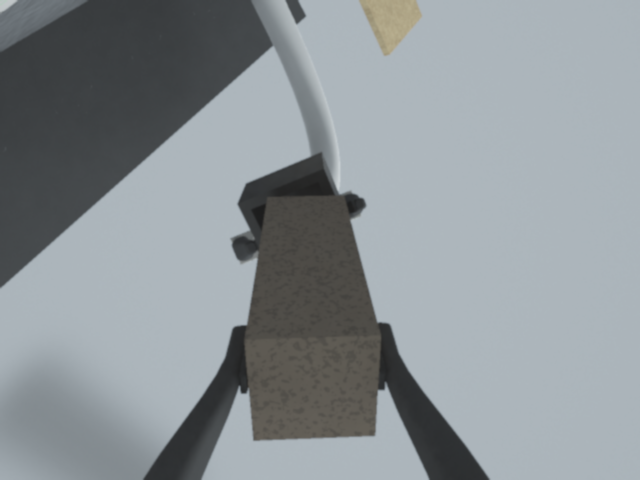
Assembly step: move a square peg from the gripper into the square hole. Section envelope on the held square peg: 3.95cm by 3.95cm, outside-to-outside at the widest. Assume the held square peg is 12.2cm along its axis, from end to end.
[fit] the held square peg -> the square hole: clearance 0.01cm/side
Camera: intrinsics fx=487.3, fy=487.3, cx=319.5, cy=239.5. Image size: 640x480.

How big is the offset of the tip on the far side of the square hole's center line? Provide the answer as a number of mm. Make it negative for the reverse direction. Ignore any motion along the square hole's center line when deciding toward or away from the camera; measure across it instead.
-1.9
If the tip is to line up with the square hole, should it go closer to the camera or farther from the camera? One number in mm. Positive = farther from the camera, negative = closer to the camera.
1.9
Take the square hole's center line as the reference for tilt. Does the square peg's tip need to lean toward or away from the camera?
It needs to lean away from the camera.
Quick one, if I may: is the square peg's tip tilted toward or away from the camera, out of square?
Toward
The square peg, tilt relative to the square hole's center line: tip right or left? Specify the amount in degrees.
1° left
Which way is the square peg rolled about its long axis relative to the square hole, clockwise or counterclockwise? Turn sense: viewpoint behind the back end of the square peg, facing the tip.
clockwise
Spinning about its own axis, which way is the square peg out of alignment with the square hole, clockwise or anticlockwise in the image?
It's out clockwise.
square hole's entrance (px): (298, 227)
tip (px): (306, 231)
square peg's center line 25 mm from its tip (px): (307, 251)
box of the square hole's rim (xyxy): [250, 181, 345, 269]
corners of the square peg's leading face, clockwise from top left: (267, 197), (344, 195), (343, 263), (271, 265)
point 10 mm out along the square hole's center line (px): (298, 234)
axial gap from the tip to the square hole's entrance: 10.3 mm
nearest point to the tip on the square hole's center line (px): (298, 234)
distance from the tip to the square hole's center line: 4.6 mm
